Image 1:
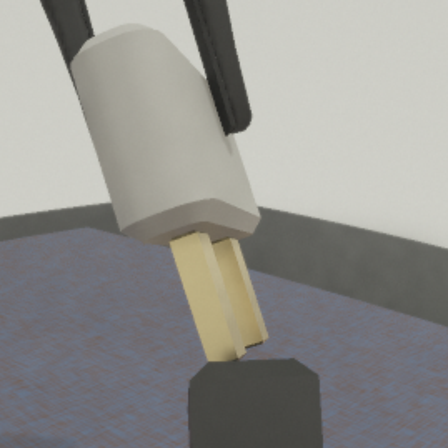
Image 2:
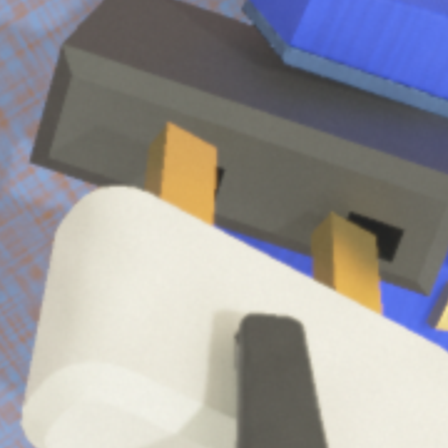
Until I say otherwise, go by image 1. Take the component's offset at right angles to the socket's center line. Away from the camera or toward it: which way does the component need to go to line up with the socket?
toward
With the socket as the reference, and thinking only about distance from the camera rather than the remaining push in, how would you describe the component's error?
Further from the camera than the target
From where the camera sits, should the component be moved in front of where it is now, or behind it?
in front
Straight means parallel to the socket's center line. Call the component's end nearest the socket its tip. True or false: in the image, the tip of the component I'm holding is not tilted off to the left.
True
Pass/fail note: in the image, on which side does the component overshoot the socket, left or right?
Right
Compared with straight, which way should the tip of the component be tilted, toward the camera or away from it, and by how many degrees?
Toward the camera, 12°
